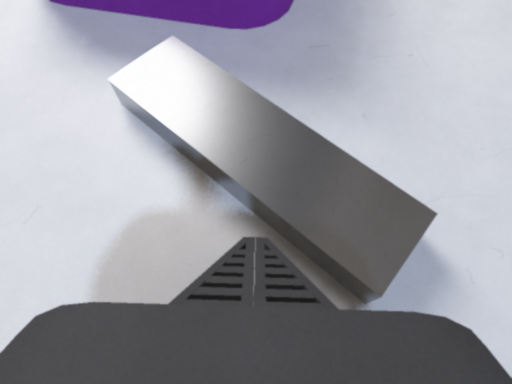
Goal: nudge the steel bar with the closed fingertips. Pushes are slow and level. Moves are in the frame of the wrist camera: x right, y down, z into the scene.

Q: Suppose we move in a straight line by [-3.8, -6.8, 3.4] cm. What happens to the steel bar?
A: It slides, and turns clockwise by about 10° (seen from above).

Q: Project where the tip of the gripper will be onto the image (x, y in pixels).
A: [181, 110]

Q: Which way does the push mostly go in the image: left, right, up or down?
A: up

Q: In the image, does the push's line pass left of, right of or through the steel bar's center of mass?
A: Left of it
